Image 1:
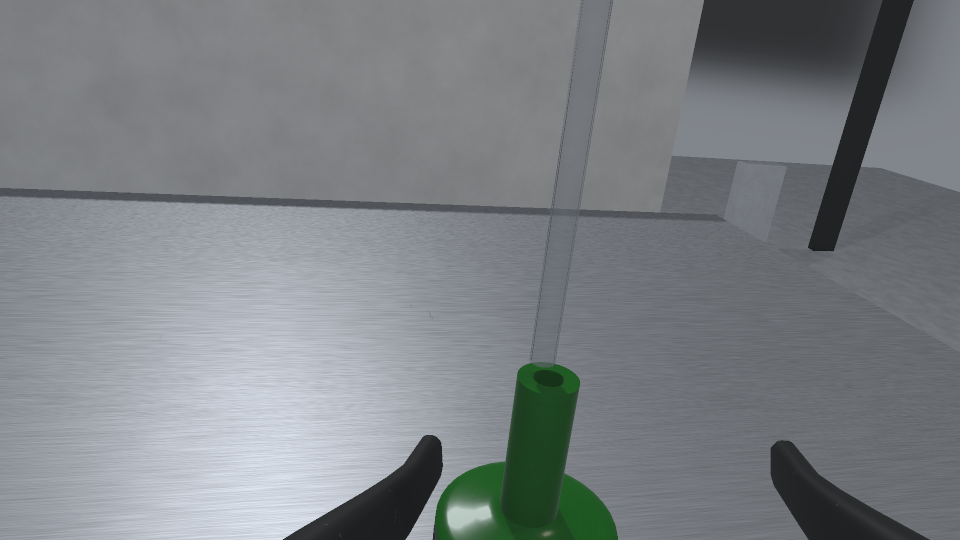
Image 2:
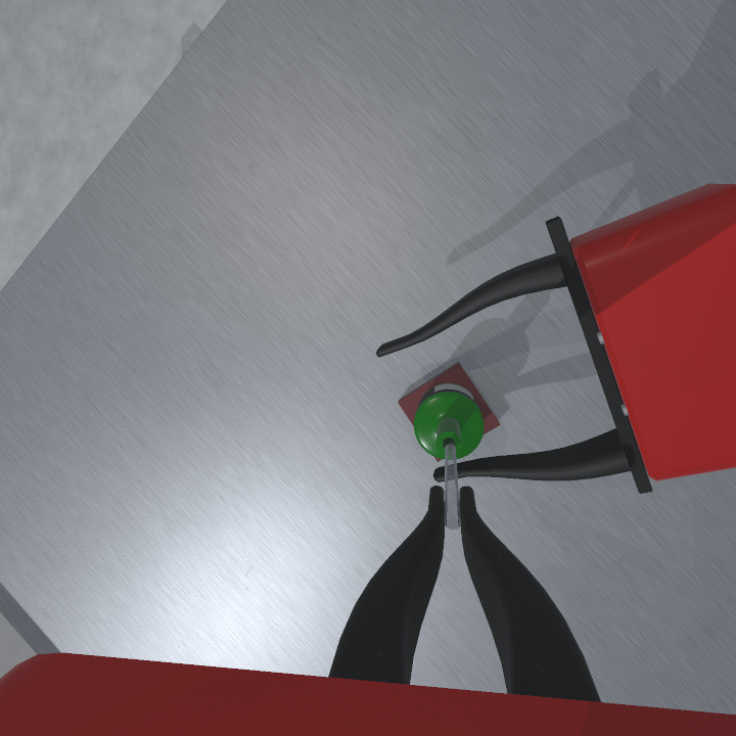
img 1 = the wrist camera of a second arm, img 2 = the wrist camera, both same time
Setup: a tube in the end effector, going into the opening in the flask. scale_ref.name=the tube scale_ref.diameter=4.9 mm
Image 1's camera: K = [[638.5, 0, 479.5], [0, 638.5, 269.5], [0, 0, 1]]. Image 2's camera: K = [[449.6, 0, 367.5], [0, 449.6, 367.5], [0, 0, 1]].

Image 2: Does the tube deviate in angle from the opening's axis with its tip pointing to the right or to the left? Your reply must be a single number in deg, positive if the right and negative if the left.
0
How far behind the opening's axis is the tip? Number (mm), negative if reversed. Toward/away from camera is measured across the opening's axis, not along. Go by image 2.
1.5
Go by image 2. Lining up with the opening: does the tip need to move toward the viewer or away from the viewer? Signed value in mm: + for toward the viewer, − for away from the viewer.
1.5
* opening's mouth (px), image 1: (548, 378)
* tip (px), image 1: (542, 360)
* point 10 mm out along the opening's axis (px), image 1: (555, 331)
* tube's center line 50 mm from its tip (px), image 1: (583, 89)
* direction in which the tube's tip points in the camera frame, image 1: [-0.10, 0.93, 0.37]
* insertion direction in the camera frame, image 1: [-0.10, 0.93, 0.37]
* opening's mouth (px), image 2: (448, 443)
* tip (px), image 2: (450, 448)
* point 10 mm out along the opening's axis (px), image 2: (449, 449)
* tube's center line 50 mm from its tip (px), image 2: (451, 488)
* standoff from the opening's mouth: 3.5 mm
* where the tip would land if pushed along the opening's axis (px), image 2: (450, 446)
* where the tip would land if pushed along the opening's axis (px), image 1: (540, 376)
